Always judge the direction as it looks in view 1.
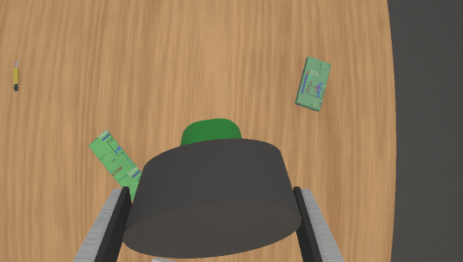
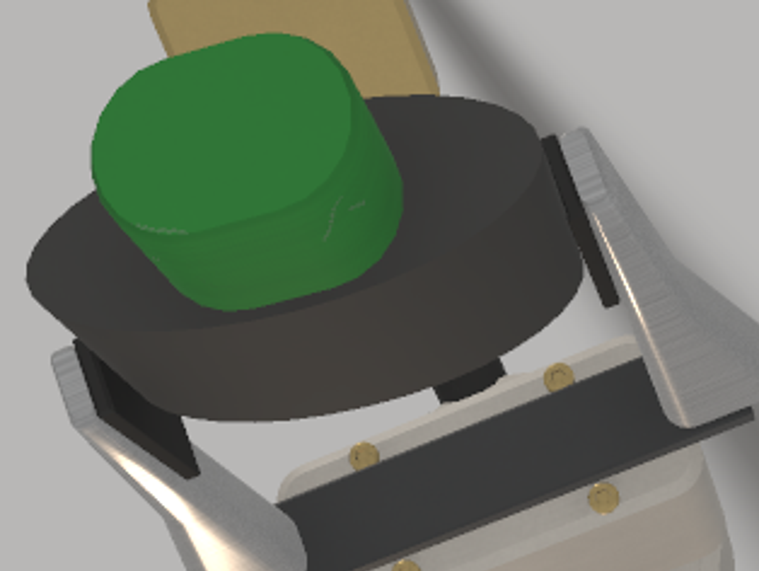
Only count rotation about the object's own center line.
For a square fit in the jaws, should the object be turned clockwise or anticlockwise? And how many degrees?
8° clockwise

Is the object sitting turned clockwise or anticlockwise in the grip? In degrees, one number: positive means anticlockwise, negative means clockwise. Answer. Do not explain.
8
